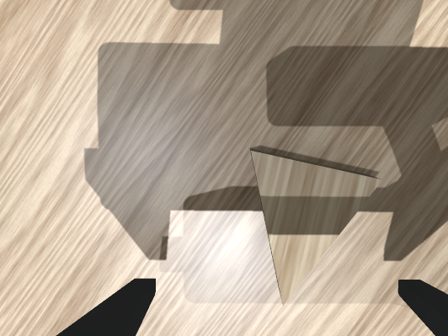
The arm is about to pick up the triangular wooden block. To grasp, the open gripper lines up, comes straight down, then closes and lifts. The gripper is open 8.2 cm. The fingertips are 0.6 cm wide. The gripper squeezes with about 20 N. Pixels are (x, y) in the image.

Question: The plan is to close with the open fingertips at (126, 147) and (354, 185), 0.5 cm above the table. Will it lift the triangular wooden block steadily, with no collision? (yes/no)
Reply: no
